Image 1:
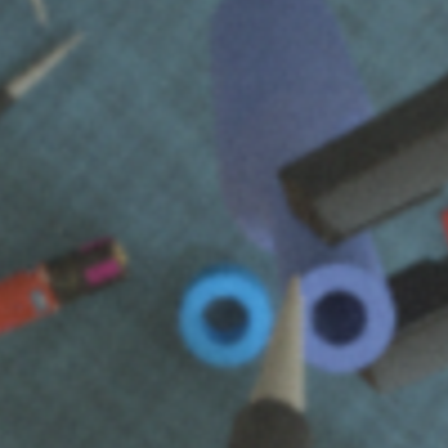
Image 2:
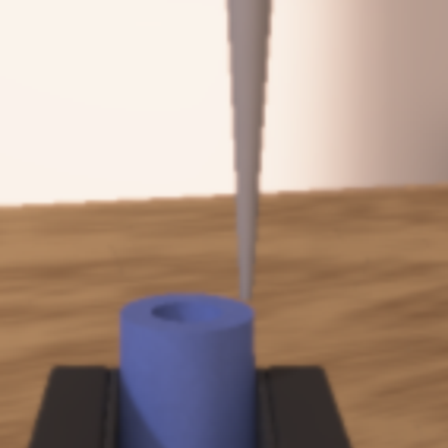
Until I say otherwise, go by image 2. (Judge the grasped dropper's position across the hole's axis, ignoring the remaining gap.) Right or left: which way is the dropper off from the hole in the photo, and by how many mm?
Right, 7 mm
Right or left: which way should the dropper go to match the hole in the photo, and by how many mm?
Left, 7 mm
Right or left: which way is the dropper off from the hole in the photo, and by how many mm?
Right, 7 mm
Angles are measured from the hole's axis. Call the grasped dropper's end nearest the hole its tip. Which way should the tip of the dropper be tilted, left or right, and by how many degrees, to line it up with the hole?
Right, 2.1 degrees
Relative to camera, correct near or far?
Near
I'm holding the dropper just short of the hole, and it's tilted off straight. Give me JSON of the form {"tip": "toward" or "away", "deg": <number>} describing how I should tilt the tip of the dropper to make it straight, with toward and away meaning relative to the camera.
{"tip": "away", "deg": 8.2}
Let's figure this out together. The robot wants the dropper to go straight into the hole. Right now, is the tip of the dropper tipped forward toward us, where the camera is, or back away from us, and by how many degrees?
Forward toward us, 8.2 degrees.
